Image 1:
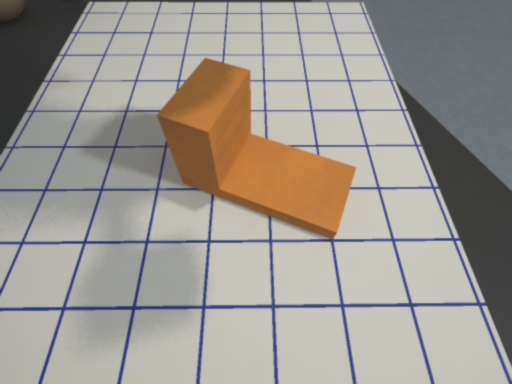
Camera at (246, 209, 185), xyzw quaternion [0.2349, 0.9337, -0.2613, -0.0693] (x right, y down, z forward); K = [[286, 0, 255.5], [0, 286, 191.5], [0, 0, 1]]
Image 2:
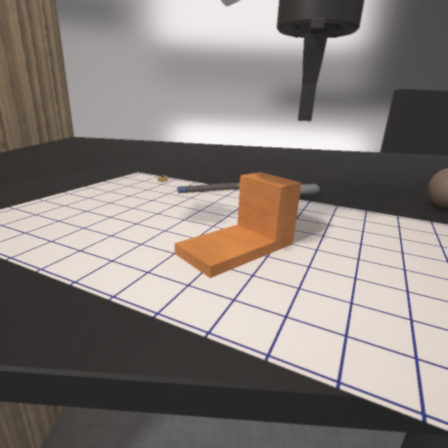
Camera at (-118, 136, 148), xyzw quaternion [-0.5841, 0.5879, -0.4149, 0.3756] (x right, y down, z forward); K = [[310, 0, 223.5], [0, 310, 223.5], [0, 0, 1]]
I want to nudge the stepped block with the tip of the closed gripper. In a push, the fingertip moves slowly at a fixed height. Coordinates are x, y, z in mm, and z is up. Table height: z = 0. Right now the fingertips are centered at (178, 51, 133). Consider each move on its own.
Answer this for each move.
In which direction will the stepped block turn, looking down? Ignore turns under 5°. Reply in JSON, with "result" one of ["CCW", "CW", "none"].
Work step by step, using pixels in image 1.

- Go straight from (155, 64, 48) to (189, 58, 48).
Center of mass: (238, 148)
Path: (269, 89) to (223, 99)
Looking along the push, its line passes 29 mm right of the center of mass.
Pushing on the right turns it counterclockwise.
Answer: {"result": "CCW"}

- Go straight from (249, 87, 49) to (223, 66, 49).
Center of mass: (238, 148)
Path: (152, 159) to (182, 121)
Looking along the push, its line passes 34 mm left of the center of mass.
Pushing on the left turns it clockwise.
Answer: {"result": "CW"}

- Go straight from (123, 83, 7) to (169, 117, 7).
Center of mass: (238, 148)
Path: (312, 130) to (286, 181)
Looking along the push, its line passes 39 mm left of the center of mass.
Pushing on the left turns it clockwise.
Answer: {"result": "CW"}

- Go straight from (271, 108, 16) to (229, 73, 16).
Center of mass: (238, 148)
Path: (145, 226) to (187, 164)
Looking along the push, its line passes 32 mm left of the center of mass.
Pushing on the left turns it clockwise.
Answer: {"result": "CW"}

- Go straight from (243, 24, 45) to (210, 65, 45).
Center of mass: (238, 148)
Path: (136, 98) to (200, 118)
The line of the push goes through the center of mass.
That leaves almost no lever to turn it.
Answer: {"result": "none"}

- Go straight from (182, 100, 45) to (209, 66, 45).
Center of mass: (238, 148)
Path: (261, 138) to (202, 119)
The line of the push goes through the center of mass.
That leaves almost no lever to turn it.
Answer: {"result": "none"}
